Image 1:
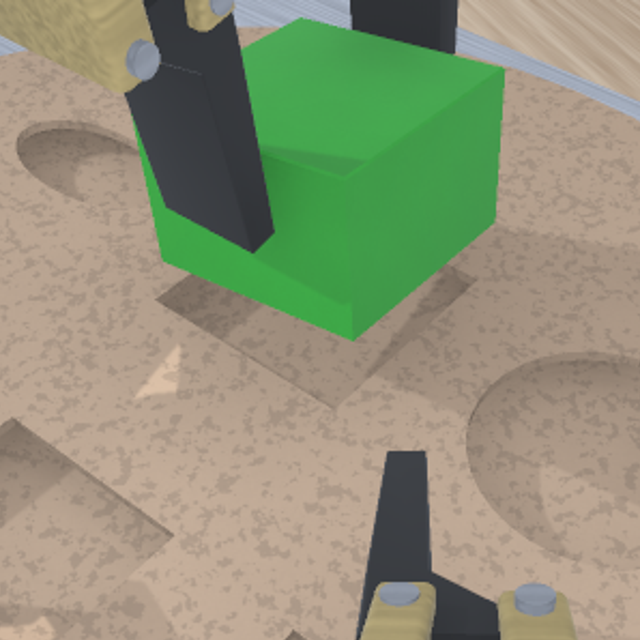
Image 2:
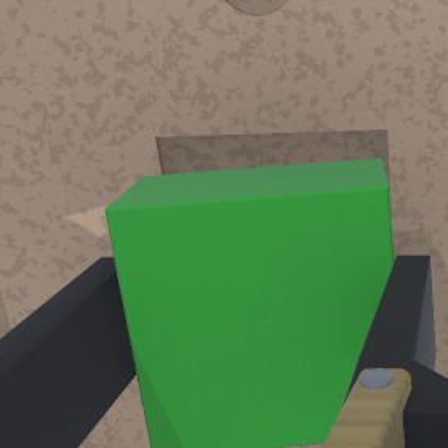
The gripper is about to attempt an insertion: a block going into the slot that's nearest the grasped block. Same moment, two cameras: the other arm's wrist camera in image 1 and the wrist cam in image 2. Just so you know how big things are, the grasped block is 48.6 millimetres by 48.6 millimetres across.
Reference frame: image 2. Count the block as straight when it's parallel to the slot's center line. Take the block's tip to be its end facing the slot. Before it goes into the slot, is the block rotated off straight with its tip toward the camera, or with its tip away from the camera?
It's rotated with its tip away from the camera.
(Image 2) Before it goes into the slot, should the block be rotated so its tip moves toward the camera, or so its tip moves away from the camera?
It should be rotated so its tip moves toward the camera.
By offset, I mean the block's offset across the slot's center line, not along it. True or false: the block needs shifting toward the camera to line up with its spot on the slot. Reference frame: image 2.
True
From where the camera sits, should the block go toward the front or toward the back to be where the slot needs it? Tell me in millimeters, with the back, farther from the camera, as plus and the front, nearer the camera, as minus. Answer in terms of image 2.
-3.0 mm
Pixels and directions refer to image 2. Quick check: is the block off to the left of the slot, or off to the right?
It's off to the right.
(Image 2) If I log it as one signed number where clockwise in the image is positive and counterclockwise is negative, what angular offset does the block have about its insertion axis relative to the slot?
-1.7°
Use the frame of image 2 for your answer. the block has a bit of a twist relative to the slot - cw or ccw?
ccw
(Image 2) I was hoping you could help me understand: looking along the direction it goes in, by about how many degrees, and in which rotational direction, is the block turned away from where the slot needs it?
1.7° counterclockwise
